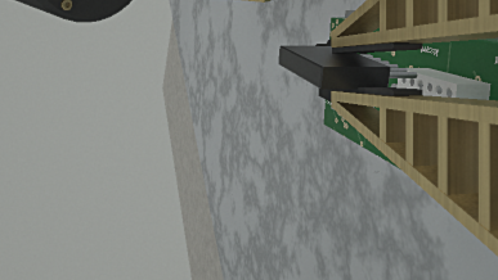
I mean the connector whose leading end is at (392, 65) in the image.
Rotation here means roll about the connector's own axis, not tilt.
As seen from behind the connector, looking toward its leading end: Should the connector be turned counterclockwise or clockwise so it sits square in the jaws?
counterclockwise
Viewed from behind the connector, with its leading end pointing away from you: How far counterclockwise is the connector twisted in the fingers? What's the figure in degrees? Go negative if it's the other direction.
-13
